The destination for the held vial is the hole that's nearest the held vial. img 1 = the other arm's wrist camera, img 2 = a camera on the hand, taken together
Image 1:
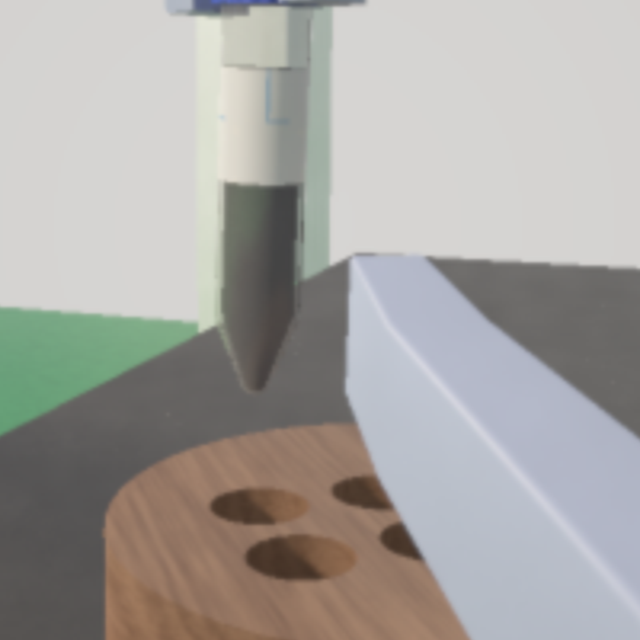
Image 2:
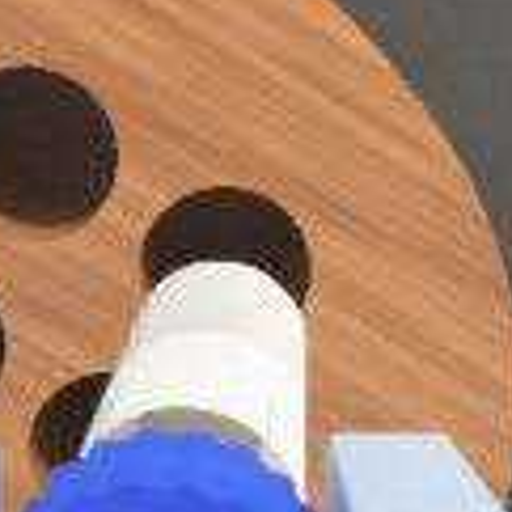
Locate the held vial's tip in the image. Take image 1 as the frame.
[254, 391]
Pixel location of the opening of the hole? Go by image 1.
[259, 505]
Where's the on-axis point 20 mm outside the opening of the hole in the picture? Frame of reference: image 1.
[259, 418]
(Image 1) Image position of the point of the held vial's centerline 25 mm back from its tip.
[258, 279]
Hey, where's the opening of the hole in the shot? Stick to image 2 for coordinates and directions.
[225, 271]
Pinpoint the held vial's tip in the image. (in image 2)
[226, 310]
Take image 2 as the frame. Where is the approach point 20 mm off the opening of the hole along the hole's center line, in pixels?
[225, 309]
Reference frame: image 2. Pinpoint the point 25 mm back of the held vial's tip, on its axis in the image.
[214, 367]
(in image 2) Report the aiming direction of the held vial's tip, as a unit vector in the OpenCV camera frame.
[-0.03, -0.27, 0.96]
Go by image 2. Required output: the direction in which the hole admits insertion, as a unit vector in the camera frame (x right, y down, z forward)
[-0.08, -0.28, 0.96]
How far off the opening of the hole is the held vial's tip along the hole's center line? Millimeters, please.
26.5 mm
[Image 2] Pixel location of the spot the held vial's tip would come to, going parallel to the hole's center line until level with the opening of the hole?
[225, 260]
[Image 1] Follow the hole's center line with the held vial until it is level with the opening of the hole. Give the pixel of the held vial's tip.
[254, 507]
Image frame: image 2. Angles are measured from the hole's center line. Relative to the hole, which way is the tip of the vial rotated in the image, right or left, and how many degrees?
Right, 3 degrees
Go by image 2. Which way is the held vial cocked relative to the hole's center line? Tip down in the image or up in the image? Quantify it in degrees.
1° down
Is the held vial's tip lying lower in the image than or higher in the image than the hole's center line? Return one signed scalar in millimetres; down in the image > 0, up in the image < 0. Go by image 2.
-1.5
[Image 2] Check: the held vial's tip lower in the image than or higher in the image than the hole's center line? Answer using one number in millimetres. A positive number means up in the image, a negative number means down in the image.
1.5
